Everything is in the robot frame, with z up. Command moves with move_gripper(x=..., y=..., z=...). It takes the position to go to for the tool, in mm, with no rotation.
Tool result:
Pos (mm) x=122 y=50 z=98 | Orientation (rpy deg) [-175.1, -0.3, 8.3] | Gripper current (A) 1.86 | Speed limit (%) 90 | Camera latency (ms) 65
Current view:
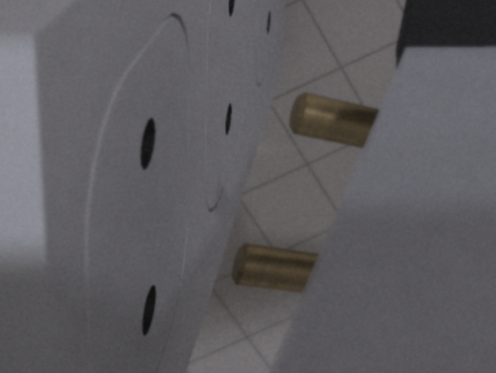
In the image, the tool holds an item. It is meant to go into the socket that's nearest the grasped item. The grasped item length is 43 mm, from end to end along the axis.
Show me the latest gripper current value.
1.86 A
